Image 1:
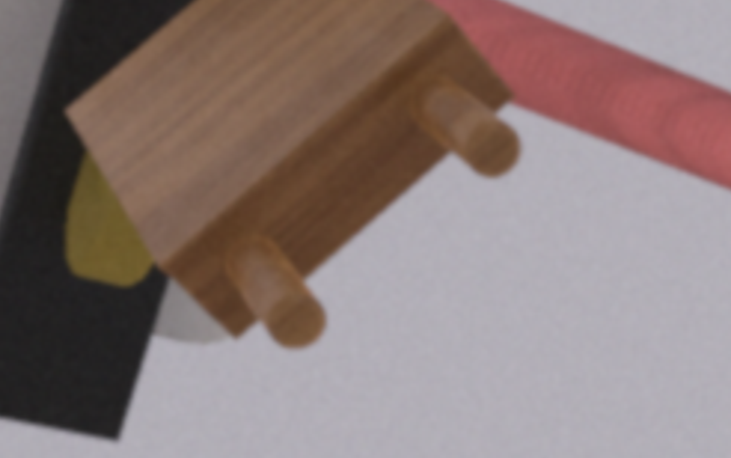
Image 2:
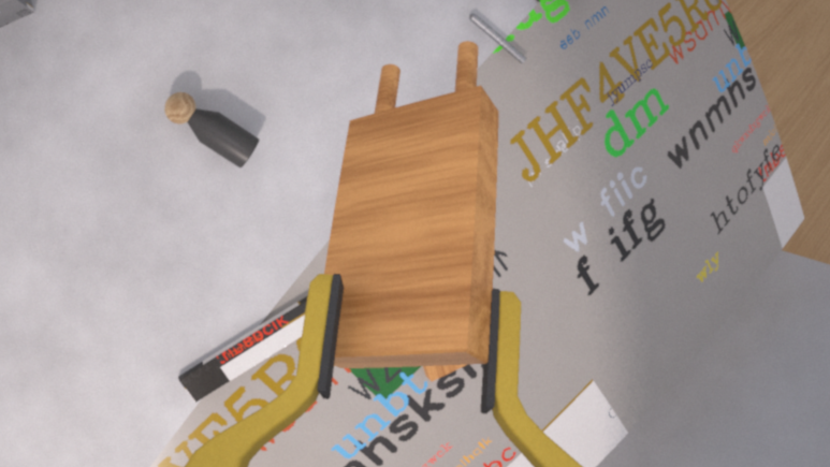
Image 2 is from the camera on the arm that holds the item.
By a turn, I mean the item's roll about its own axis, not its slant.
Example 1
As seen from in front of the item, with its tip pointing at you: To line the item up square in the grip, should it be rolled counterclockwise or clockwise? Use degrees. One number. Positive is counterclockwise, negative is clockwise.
31.0

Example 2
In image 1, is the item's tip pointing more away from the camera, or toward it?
toward

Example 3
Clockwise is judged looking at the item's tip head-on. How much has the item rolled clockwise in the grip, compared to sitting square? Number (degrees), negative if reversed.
31.0
